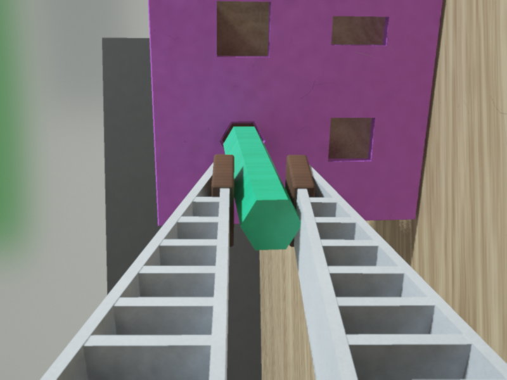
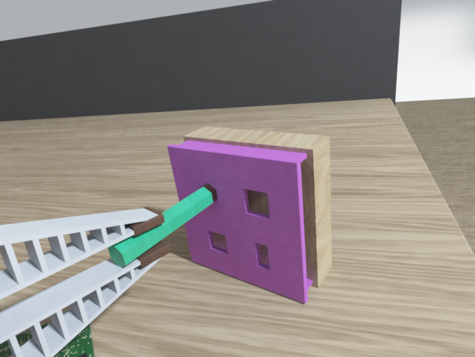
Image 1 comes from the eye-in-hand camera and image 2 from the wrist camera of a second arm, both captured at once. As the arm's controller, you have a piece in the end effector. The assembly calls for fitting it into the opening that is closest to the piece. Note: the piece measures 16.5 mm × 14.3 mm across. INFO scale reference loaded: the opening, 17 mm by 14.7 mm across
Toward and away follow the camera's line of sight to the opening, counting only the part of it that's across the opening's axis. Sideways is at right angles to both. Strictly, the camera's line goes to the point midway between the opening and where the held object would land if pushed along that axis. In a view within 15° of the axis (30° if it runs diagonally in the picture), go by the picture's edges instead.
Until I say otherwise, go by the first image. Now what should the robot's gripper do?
It's lined up and straight, so push it straight in.
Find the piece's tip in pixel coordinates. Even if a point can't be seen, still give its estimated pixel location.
(243, 143)
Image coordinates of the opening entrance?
(242, 141)
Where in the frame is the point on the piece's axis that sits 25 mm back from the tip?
(249, 161)
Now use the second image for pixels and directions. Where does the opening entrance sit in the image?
(209, 193)
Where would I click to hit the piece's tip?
(205, 196)
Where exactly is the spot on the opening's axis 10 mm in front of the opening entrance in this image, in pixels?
(200, 199)
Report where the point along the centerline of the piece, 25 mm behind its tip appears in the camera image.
(183, 211)
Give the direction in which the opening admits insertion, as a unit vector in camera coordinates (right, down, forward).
[0.56, -0.40, 0.72]
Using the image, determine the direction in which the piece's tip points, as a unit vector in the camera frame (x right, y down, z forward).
[0.56, -0.40, 0.72]
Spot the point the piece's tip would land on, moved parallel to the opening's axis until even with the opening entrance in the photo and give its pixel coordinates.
(209, 193)
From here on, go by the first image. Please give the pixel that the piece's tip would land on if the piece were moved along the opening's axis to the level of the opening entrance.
(242, 141)
